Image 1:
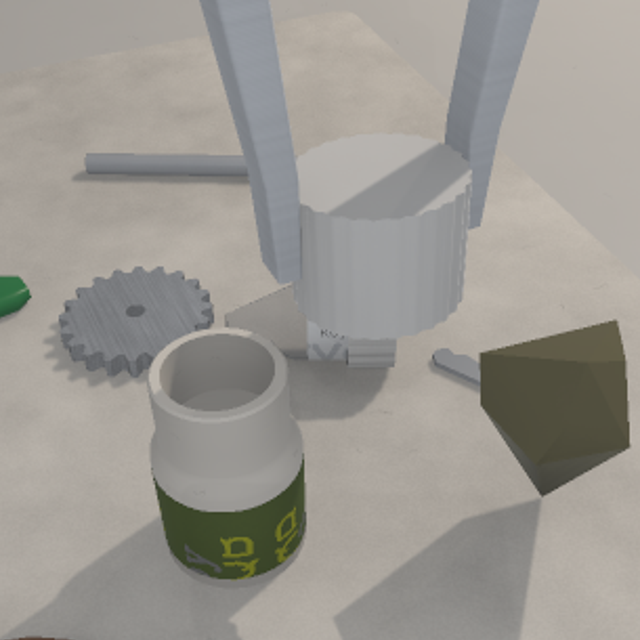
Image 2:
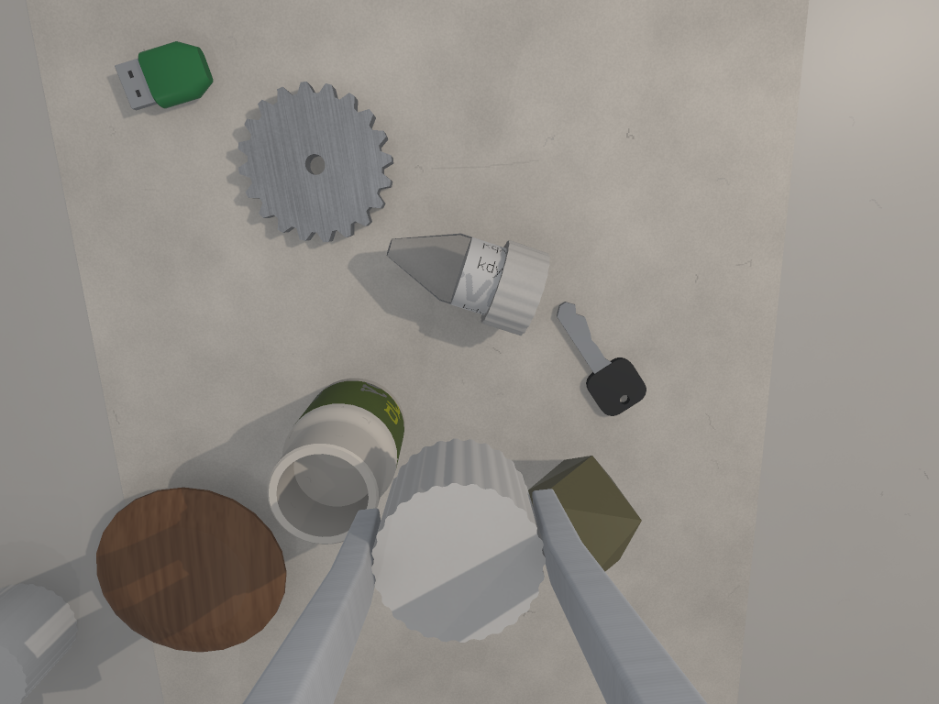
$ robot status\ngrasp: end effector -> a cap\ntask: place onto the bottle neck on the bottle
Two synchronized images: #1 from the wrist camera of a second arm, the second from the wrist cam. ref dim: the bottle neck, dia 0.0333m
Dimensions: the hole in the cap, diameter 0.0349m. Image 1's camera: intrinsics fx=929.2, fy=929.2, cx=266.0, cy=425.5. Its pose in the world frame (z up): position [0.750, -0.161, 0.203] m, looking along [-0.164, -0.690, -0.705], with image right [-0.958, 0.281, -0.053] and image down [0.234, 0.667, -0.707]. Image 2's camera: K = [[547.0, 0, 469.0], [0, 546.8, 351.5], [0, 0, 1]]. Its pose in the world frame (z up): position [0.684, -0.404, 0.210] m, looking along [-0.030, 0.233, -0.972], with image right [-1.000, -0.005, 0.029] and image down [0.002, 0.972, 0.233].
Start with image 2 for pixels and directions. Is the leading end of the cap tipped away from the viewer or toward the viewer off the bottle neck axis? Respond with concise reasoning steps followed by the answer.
If it were straight, the cap would be seen about 29° from end-on
It's seen about 26° from end-on
Its back end leans 29 - 26 = 3° toward the viewer, so its leading end points away from the viewer
Answer: Away
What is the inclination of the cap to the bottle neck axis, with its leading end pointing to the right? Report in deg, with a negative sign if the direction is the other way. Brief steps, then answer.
Leading end at (458, 506)
20 mm back along its center line: (458, 543)
If it were straight, that would be at (459, 547)
The difference has a component of 2.1 px to the left
At about 4.05 px/mm, that's 2.1 / 4.05 = 0.5 mm
Its back end leans asin(0.5 / 20) = 1° that way, so its leading end points to the right
Answer: 1
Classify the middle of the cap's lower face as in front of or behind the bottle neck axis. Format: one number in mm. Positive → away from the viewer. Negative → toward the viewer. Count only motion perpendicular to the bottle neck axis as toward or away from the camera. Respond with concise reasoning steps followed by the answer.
Image 2: leading end at (458, 506), bottle neck at (322, 496)
Image 1: leading end at (377, 289), bottle neck at (217, 370)
Let g be the gap along the axis, d the offset away from image 2's camera, and s the offset to the right in image 2
s ≈ 39.0 mm
In image 2 it looks -11.5 mm out along the axis: 0.51 g + 0.84 d - 0.19 s = -11.5
In image 1 it looks 14.6 mm out along the axis: 0.75 g - 0.66 d - 0.04 s = 14.6
Solving: g = 11.3 mm, d = -11.7 mm
Answer: -11.7
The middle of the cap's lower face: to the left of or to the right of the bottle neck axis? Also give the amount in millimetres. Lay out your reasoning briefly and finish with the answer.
Leading end at (458, 506), bottle neck at (322, 496)
Gap along the axis ≈ 11.2 mm
Pushed straight on, it lands at (458, 487)
Its miss has a component of 130.4 px to the right
Scale that way ≈ 3.35 px/mm
Offset = 130.4 / 3.35 = 38.9 mm
Answer: 38.9 mm right
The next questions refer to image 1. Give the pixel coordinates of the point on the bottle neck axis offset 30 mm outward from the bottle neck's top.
(204, 264)
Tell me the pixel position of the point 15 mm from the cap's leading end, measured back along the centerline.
(377, 233)
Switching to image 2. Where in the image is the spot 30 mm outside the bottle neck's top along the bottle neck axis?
(294, 555)
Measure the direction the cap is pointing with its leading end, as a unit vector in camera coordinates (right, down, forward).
[-0.02, -0.18, 0.98]
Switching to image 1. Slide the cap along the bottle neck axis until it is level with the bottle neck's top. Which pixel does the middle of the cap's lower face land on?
(376, 326)
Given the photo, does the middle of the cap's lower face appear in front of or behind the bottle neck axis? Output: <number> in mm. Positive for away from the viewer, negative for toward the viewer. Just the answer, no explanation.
13.9
